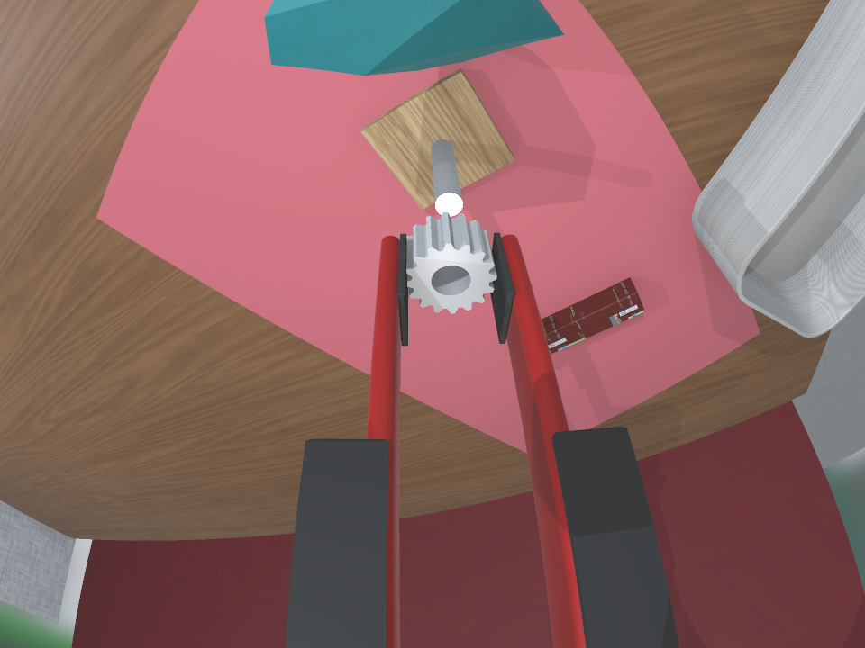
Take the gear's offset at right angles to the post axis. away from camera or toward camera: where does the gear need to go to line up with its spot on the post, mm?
away from camera, 2.3 mm

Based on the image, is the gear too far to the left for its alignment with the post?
Yes
